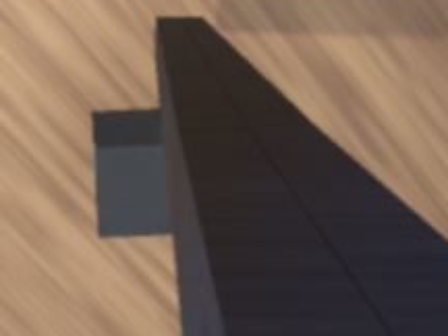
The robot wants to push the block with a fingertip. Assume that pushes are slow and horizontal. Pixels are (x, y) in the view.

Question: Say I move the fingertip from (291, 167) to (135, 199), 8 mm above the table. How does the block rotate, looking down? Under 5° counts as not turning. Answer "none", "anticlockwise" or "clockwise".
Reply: clockwise
